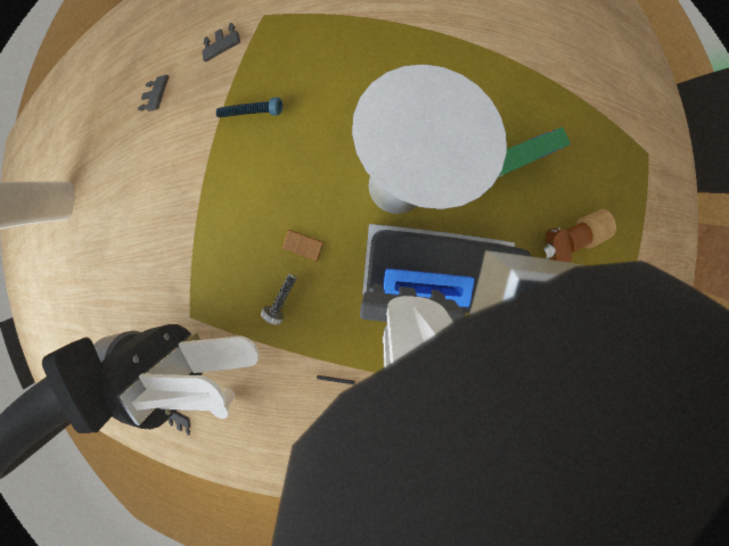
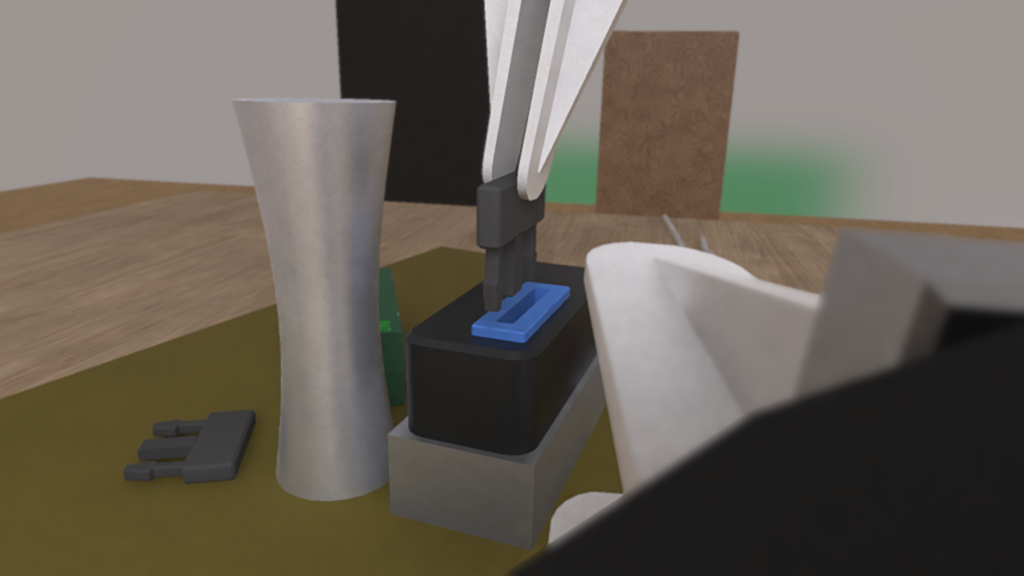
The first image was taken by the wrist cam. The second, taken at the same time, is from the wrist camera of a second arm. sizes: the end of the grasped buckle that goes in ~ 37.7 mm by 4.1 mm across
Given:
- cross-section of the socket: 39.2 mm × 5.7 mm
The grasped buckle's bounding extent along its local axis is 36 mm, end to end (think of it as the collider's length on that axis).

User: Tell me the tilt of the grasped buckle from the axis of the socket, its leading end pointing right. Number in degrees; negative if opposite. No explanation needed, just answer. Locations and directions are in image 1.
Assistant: 2

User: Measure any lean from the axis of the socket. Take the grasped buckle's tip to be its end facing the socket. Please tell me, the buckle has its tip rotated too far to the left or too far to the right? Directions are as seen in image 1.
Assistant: Too far to the right.

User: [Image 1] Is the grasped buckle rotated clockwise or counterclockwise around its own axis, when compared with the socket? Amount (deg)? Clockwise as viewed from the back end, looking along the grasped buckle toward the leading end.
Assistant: 0°

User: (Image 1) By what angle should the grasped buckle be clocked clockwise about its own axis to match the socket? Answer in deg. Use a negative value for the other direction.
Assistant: 0

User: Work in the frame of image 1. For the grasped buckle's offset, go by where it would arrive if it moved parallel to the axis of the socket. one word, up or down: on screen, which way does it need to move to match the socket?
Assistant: down

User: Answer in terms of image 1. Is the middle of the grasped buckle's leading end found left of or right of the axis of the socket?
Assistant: left

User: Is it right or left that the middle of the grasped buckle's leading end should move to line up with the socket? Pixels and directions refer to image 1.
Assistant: right

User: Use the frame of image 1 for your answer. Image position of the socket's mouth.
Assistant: [429, 289]

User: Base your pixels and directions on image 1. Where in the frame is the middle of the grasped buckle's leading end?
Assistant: [406, 290]

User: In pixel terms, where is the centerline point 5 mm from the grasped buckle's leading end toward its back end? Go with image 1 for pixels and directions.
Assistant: [407, 293]

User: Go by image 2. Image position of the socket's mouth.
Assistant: [525, 304]

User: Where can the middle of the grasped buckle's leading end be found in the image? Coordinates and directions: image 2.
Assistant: [511, 293]

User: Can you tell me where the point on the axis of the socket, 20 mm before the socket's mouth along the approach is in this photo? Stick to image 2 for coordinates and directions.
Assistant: [526, 244]

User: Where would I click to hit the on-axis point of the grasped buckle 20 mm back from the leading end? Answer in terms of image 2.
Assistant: [513, 229]

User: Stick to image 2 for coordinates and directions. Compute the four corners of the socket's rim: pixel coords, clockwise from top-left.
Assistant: [495, 321], [535, 287], [550, 289], [512, 324]

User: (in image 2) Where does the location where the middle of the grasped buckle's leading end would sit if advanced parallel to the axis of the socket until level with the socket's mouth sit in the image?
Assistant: [510, 317]

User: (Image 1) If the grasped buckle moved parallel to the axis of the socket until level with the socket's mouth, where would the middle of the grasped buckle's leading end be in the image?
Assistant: [404, 287]
